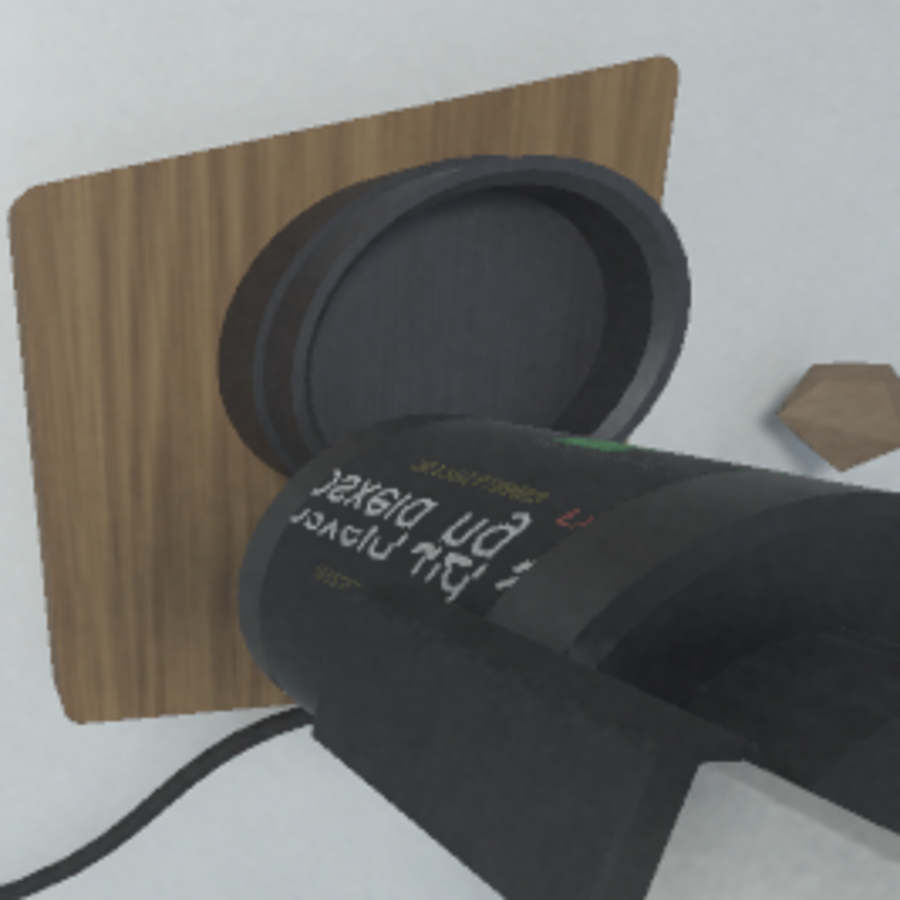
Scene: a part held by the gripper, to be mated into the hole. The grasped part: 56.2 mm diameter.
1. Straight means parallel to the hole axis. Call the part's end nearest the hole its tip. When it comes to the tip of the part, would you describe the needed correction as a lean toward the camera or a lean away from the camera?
Away
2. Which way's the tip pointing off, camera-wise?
Toward the camera.
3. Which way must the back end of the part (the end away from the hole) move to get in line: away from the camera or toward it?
Toward it
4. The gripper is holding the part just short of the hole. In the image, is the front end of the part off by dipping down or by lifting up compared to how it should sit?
down
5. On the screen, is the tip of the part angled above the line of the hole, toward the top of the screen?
No
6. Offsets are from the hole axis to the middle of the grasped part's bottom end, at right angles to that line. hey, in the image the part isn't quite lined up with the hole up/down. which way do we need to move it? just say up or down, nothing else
up
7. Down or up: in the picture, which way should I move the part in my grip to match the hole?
up
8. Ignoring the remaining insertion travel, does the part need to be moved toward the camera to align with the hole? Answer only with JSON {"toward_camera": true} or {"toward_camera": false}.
{"toward_camera": false}
